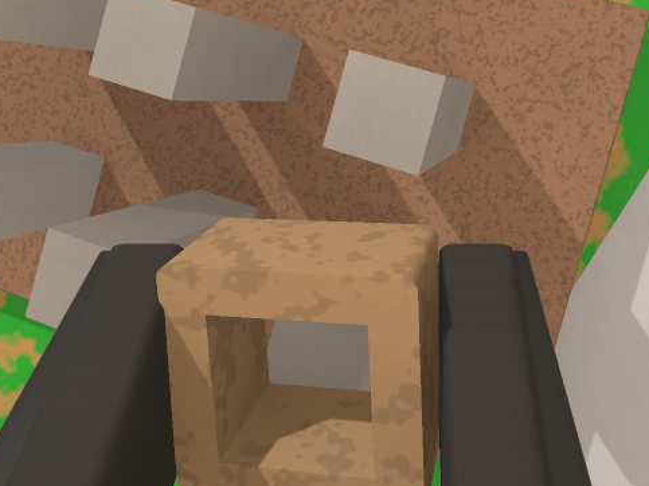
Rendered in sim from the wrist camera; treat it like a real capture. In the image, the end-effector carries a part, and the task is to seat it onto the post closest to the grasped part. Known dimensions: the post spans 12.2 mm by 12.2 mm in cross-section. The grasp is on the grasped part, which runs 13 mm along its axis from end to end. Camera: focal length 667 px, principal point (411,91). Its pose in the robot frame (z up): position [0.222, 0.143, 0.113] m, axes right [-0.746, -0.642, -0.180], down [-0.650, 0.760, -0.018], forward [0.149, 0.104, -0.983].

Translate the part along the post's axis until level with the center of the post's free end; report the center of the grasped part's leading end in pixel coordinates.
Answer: (339,315)
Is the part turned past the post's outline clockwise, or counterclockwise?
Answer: counterclockwise
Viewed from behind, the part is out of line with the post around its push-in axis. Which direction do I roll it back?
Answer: Clockwise
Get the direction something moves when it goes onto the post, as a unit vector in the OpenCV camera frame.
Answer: [0.18, 0.02, 0.98]
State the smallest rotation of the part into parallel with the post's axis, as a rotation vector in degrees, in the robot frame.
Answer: [8, 7, 0]
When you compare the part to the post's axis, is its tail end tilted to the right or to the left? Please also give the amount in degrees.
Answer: 0°
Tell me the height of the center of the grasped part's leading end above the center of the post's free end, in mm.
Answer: 3.7 mm
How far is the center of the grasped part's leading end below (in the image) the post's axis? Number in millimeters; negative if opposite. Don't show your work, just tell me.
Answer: -7.3
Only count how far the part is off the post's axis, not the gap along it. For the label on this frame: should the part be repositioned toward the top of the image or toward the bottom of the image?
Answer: Bottom
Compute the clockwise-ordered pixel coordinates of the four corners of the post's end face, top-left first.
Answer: (277,309), (371,343), (344,440), (251,404)
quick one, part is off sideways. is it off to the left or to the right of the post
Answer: to the right
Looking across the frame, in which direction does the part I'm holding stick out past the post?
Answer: To the right.
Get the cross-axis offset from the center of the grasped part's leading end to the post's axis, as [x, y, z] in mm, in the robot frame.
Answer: [-2.0, 7.9, 0.0]
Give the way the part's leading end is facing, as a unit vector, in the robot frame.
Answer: [0.13, -0.15, -0.98]
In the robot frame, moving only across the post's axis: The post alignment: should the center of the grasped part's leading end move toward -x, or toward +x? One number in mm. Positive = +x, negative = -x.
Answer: -2.0
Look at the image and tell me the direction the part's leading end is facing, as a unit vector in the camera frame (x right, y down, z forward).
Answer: [0.17, -0.18, 0.97]
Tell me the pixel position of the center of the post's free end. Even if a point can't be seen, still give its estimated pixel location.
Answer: (310,374)
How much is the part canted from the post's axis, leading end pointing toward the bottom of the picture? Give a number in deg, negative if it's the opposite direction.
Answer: -11
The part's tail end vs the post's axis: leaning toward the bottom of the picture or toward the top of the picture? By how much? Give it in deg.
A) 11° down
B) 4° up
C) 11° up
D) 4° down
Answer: A
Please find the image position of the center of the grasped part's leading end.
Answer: (330,325)
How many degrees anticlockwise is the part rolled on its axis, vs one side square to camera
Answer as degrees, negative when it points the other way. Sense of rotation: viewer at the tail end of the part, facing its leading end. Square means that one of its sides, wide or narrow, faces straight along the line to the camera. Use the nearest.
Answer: 30
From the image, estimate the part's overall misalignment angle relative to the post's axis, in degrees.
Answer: 11°
